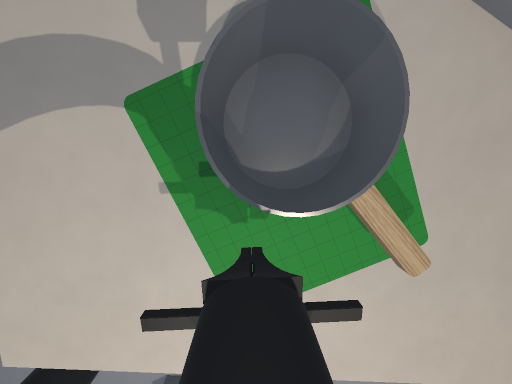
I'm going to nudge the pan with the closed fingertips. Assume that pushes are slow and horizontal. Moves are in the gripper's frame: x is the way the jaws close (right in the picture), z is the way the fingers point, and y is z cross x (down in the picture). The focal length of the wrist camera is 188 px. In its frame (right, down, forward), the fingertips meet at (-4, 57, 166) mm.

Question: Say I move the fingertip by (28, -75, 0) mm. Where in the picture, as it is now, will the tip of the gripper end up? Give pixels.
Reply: (283, 170)

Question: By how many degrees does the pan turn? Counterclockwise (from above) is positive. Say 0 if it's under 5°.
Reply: 0

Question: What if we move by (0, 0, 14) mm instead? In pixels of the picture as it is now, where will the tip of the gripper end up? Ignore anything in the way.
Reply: (251, 248)

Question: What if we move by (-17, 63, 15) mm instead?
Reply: (236, 305)
